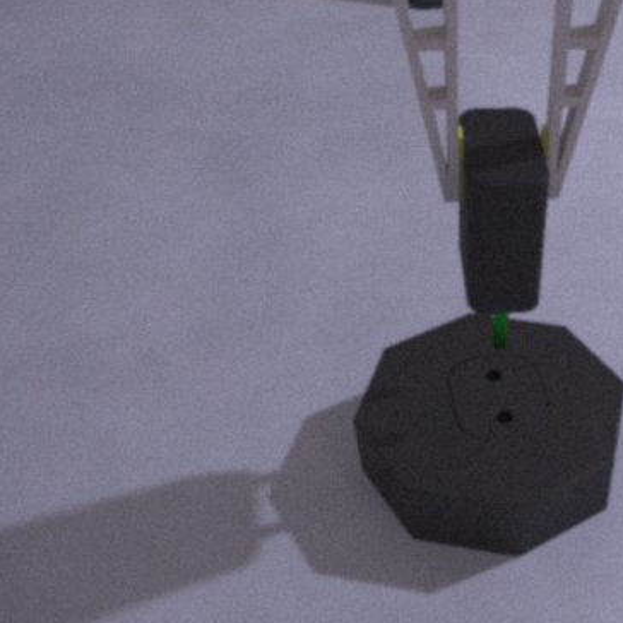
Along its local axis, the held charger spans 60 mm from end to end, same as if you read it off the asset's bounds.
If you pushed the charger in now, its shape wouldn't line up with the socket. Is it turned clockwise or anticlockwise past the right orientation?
It's turned clockwise past it.
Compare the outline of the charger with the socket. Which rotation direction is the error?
Clockwise
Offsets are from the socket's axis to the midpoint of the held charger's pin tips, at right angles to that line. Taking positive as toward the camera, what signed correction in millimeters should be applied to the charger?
+3.8 mm
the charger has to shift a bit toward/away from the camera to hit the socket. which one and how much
toward, 3.8 mm
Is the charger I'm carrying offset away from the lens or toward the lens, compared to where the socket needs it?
It's offset away from the lens.
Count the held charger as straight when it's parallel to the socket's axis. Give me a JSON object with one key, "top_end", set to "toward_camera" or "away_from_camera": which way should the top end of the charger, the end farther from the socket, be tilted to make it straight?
{"top_end": "away_from_camera"}
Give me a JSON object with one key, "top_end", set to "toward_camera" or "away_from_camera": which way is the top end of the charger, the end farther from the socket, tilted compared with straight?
{"top_end": "toward_camera"}
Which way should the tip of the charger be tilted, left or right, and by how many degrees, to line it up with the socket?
Right, 2 degrees
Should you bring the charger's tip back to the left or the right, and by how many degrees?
The right, 2°
